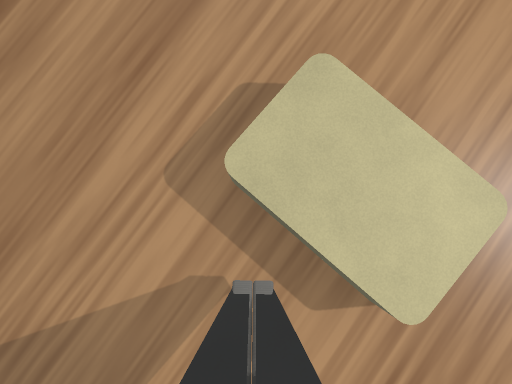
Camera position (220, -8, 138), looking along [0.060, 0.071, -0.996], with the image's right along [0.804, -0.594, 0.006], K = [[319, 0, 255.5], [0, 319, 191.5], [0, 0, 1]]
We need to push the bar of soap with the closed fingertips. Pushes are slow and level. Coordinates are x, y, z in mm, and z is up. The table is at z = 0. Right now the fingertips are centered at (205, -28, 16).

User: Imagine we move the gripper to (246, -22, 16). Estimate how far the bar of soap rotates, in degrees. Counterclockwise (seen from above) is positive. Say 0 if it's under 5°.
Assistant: 0

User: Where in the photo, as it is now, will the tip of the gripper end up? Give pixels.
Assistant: (329, 209)
